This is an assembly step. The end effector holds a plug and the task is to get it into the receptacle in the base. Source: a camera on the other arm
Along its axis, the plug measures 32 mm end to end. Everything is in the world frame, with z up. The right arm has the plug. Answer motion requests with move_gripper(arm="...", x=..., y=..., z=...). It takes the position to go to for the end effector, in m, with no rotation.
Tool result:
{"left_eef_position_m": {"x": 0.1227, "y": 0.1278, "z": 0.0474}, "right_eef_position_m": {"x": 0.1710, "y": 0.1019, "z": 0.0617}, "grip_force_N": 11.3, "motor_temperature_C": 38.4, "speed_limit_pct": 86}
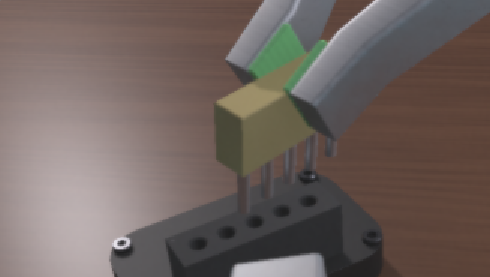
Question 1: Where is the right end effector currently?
{"x": 0.1710, "y": 0.1019, "z": 0.0617}
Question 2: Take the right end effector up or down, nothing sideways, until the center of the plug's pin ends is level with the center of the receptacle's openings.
move_gripper(arm="right", x=0.1710, y=0.1019, z=0.0531)
